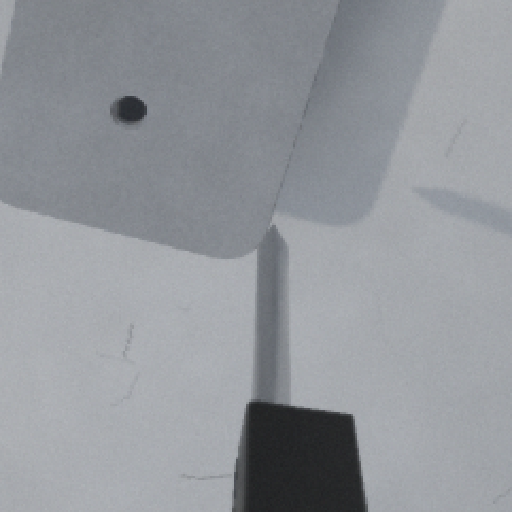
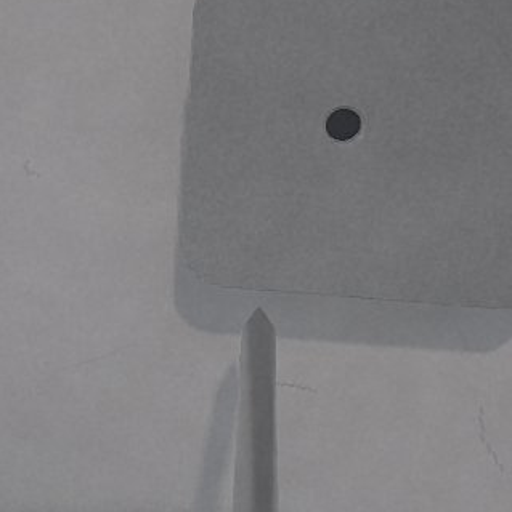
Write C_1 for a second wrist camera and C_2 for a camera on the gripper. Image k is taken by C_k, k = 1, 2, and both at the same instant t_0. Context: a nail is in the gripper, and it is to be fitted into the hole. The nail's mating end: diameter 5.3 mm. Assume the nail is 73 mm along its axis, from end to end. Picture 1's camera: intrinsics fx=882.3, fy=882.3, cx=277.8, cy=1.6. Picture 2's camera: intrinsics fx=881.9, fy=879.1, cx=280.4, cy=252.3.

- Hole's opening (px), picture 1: (130, 111)
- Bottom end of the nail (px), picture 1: (273, 226)
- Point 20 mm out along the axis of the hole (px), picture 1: (109, 162)
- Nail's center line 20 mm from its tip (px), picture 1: (272, 295)
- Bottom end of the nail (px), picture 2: (258, 308)
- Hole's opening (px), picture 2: (344, 127)
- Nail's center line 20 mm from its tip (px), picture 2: (257, 375)
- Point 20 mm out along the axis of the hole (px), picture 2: (356, 168)
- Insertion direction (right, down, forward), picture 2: [-0.02, -0.41, 0.91]
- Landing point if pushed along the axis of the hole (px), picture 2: (258, 288)
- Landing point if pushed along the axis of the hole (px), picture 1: (273, 205)
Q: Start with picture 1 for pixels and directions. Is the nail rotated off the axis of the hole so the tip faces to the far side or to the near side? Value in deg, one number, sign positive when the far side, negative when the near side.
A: -1
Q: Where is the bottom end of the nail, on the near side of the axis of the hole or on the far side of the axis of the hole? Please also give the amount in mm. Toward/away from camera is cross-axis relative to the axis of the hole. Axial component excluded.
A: 13.4 mm to the far side
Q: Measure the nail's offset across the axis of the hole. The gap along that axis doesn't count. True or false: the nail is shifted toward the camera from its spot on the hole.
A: False
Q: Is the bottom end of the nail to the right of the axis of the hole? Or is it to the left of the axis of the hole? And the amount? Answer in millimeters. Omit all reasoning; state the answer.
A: 28.5 mm right
